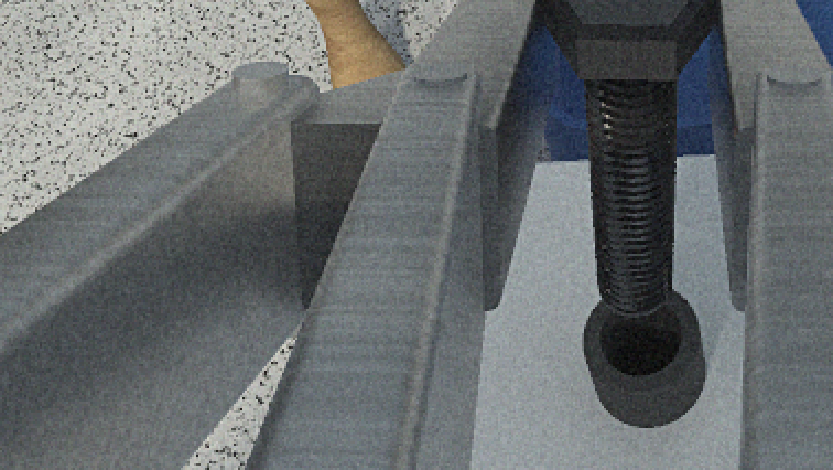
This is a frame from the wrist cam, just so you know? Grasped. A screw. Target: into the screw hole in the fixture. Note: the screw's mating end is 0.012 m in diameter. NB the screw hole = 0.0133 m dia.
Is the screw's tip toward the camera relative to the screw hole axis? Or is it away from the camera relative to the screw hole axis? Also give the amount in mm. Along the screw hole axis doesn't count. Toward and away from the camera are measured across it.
away, 3.8 mm

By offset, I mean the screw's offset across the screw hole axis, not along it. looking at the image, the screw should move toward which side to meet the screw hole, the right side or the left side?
the left side

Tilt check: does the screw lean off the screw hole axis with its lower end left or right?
left

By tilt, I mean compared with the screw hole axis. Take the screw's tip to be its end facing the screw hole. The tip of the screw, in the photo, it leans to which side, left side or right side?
left

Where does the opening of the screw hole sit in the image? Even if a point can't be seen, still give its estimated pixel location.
(640, 335)

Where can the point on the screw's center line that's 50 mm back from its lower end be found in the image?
(631, 93)

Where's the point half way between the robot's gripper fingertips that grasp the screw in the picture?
(631, 26)

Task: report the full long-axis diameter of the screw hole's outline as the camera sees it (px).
83 px

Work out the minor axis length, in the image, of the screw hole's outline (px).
77 px

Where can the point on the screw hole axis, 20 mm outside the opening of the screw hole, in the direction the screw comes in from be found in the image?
(626, 276)

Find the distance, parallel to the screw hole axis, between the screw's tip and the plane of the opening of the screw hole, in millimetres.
9.7 mm

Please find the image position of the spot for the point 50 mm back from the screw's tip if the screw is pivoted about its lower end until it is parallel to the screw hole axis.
(590, 98)

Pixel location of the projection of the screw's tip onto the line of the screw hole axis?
(634, 308)

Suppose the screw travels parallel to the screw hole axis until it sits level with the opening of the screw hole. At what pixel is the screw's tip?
(641, 313)
